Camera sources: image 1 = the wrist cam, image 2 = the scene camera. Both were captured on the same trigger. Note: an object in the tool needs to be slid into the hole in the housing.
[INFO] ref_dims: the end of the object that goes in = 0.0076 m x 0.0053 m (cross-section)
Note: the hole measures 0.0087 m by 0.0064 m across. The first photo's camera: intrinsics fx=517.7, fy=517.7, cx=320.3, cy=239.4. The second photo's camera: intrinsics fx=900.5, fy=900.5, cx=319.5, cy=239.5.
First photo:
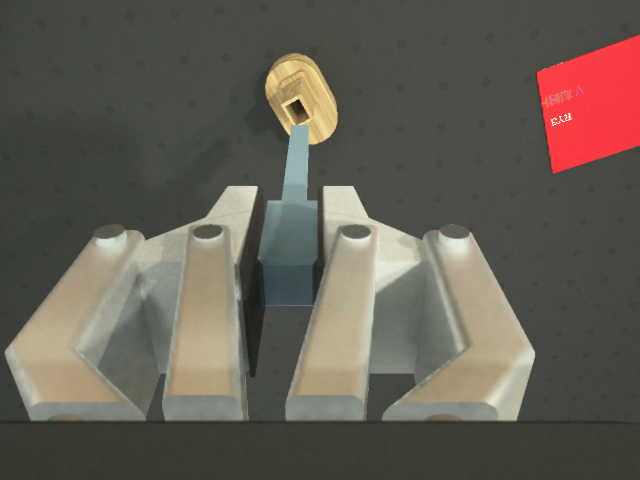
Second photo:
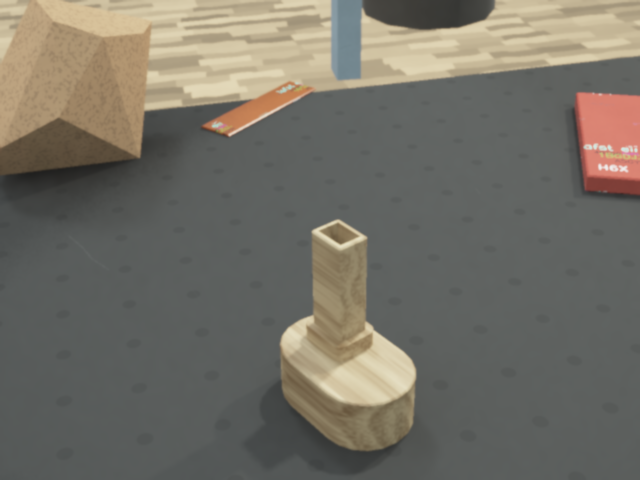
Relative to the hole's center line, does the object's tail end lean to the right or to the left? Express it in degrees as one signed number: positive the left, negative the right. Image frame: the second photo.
0
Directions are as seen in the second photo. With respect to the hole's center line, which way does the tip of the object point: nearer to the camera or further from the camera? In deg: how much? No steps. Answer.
nearer, 1°
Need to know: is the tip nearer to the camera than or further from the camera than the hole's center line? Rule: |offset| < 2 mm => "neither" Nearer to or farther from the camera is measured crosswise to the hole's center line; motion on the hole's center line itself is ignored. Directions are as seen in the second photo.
further
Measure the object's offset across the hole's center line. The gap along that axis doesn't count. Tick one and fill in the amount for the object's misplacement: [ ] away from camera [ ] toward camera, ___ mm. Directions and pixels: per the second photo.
Away from camera, 5 mm
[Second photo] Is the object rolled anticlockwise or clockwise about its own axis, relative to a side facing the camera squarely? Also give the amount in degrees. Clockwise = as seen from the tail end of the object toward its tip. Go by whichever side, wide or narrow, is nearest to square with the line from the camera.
anticlockwise, 11°
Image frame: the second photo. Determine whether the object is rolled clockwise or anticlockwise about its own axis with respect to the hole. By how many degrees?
clockwise, 29°
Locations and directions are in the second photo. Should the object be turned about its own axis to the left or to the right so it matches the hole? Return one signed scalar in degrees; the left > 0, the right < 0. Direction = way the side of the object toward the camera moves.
-29
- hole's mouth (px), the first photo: (297, 112)
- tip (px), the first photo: (300, 136)
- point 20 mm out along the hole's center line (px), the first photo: (295, 129)
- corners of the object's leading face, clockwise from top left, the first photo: (291, 125), (308, 125), (308, 148), (292, 148)
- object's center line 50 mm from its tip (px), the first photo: (294, 207)
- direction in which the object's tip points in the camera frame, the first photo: [-0.01, -0.50, 0.87]
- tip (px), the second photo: (345, 73)
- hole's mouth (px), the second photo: (339, 233)
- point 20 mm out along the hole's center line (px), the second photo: (338, 159)
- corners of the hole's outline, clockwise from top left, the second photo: (317, 230), (337, 222), (360, 236), (340, 245)
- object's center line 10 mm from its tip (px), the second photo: (345, 29)
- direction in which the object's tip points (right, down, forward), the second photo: [0.01, 0.86, 0.52]
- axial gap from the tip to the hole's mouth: 3.9 cm
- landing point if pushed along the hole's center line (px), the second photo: (345, 223)
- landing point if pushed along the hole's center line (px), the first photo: (303, 101)
